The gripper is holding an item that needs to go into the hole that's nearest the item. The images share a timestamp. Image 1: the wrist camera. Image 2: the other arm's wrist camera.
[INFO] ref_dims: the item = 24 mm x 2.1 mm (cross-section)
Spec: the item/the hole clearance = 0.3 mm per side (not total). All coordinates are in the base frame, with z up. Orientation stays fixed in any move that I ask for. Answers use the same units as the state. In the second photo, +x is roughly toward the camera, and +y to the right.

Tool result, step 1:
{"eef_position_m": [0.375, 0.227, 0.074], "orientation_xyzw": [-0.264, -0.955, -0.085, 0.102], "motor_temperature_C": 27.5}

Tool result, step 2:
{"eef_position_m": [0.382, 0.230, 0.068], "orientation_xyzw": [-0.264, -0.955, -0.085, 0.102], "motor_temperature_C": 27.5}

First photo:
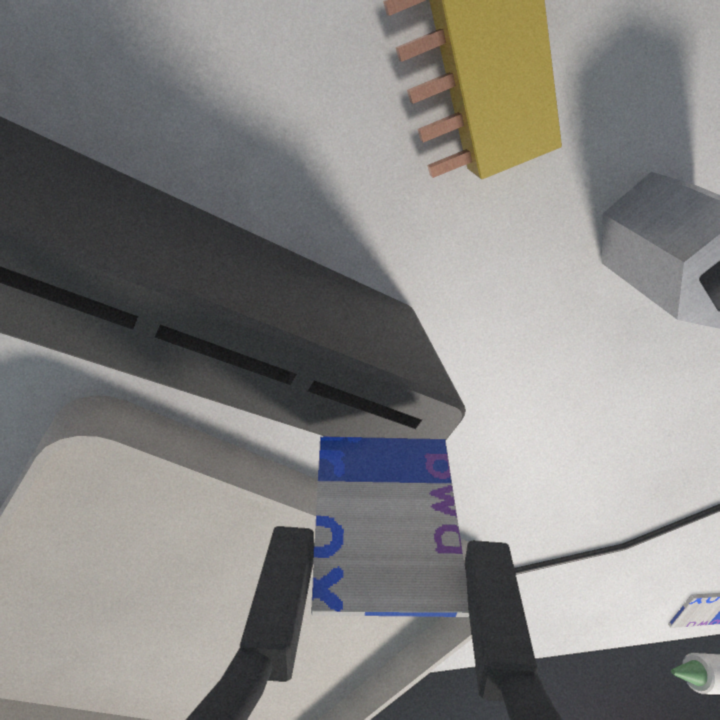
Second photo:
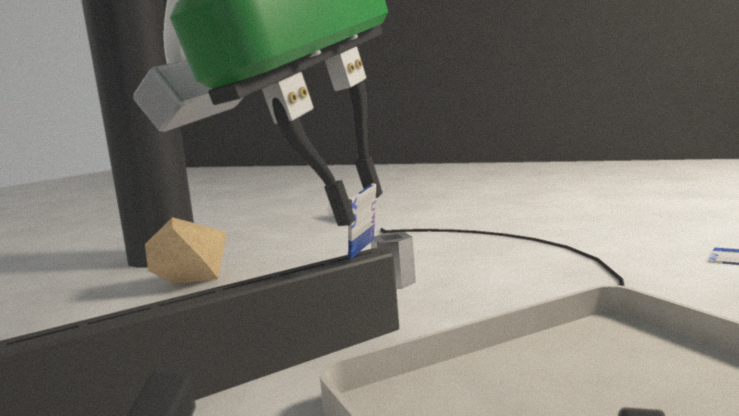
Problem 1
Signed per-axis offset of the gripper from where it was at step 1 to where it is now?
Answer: [0.007, 0.003, -0.006]
